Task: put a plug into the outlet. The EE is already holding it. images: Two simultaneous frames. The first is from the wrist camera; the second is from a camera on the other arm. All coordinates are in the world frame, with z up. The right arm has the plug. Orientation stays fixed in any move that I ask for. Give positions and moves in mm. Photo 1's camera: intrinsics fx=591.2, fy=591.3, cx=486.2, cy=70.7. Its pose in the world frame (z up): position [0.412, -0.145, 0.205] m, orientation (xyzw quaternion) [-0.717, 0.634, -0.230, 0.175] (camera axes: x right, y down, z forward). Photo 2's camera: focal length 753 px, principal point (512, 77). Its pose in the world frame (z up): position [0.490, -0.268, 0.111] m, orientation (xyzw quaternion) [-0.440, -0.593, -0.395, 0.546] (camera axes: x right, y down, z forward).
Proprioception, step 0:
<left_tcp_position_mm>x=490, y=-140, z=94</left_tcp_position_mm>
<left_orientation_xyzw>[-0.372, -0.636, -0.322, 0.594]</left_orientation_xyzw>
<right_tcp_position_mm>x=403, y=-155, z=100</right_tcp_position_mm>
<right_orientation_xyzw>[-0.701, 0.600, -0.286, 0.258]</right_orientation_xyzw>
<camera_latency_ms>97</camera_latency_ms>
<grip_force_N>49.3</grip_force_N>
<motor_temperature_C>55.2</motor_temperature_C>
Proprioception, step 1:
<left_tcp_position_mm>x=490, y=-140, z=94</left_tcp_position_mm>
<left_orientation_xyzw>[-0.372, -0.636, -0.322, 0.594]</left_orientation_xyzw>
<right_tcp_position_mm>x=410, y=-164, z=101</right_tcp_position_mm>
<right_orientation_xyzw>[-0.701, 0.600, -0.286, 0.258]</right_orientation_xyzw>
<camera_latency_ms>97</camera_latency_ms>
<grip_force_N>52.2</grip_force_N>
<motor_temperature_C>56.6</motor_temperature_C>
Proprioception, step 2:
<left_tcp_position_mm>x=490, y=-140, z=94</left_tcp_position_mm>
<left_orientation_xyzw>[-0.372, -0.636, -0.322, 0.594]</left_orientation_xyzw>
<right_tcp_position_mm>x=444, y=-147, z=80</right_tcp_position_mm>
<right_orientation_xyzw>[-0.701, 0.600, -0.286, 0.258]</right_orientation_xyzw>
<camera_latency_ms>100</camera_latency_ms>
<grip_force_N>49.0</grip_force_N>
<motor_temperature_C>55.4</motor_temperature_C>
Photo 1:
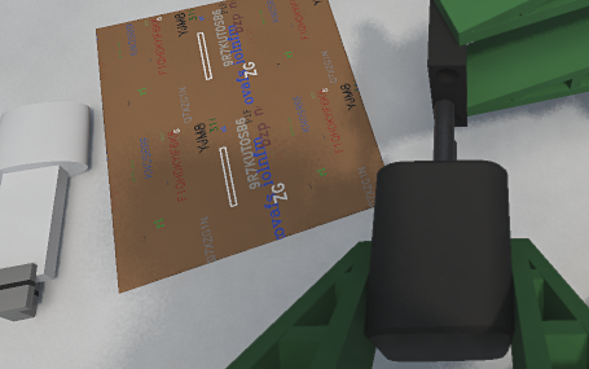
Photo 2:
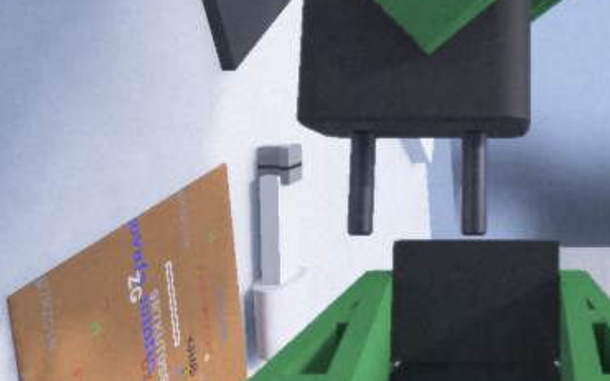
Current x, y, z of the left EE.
x=490, y=-140, z=94

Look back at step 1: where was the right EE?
x=410, y=-164, z=101

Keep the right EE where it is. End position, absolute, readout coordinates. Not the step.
x=444, y=-147, z=80

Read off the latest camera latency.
100 ms
